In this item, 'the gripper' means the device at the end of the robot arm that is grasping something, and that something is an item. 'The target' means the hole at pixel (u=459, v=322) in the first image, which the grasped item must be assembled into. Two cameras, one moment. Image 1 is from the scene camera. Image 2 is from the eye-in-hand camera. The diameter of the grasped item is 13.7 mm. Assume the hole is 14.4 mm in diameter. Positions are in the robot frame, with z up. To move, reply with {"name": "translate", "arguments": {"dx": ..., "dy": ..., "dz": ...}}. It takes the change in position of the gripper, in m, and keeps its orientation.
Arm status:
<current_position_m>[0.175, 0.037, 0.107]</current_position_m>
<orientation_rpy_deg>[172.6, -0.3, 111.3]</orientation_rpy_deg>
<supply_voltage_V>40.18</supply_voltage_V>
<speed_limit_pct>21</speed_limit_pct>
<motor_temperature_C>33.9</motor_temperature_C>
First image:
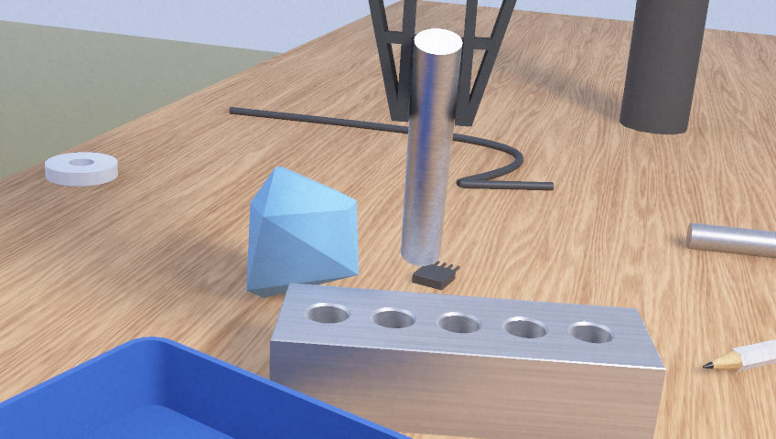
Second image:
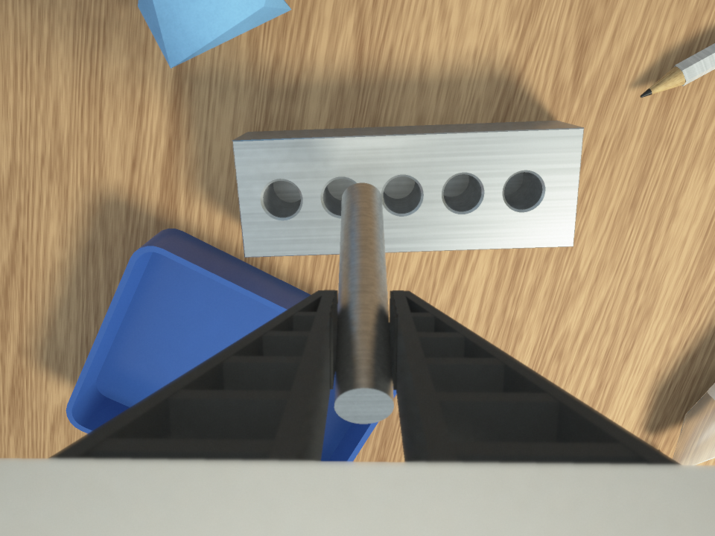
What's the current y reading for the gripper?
0.037
